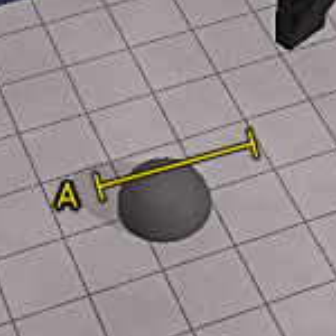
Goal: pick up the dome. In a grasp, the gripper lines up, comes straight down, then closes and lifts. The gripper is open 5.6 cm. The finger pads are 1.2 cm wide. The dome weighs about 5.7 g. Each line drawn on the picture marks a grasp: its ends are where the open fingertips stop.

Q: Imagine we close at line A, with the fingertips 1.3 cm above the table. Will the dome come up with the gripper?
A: No.
